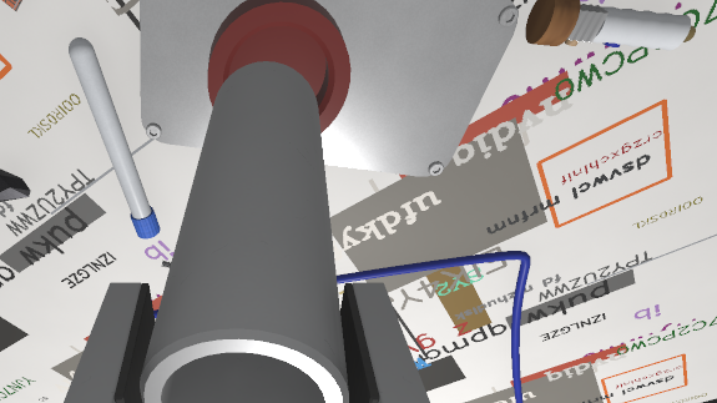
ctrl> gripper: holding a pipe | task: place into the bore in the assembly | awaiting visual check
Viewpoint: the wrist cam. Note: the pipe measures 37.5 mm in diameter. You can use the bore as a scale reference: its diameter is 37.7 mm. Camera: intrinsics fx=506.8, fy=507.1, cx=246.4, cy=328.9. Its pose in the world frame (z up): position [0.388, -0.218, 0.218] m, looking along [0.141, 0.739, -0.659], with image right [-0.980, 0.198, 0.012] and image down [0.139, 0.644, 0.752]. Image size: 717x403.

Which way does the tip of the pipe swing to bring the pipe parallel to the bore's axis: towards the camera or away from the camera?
towards

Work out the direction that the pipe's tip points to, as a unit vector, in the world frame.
[-0.05, 0.08, -0.99]

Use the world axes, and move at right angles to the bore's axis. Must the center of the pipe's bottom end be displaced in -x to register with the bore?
yes

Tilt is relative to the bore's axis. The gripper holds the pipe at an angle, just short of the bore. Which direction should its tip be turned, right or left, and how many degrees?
Left, 3 degrees

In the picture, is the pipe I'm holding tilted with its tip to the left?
No

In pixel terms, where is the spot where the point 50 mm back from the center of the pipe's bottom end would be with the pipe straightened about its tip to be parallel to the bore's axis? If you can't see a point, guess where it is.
x=271, y=200

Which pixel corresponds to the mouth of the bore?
x=278, y=83

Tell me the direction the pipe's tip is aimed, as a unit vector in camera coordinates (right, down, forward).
[0.06, -0.70, 0.71]

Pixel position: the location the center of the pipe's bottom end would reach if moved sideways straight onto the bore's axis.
x=281, y=106

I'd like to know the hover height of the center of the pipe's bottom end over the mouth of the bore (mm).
18 mm

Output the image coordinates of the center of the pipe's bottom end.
x=265, y=118

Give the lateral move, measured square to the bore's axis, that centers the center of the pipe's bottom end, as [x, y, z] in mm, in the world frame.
[-6.2, -3.0, 0.0]

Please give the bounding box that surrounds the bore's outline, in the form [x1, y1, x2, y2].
[228, 28, 329, 131]

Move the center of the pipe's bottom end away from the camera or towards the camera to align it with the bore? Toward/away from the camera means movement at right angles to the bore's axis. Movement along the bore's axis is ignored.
towards

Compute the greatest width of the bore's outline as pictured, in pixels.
105 px

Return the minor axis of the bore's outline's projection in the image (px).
99 px

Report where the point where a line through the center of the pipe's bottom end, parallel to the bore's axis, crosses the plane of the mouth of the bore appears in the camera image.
x=263, y=95
